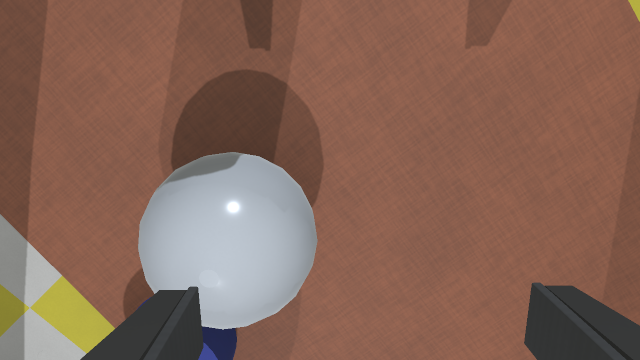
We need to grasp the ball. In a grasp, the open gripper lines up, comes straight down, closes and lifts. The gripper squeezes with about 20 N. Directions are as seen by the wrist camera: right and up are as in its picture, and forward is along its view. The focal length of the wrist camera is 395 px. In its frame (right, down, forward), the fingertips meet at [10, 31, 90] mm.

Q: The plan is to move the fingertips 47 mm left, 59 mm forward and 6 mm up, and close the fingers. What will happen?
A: It's held firmly, and lifts cleanly.

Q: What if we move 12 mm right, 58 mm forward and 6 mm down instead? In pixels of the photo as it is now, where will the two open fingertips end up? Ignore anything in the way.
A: [279, 279] and [477, 277]

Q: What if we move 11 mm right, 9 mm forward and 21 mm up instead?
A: [257, 219] and [551, 216]

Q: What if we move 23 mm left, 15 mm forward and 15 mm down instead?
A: [131, 355] and [411, 352]
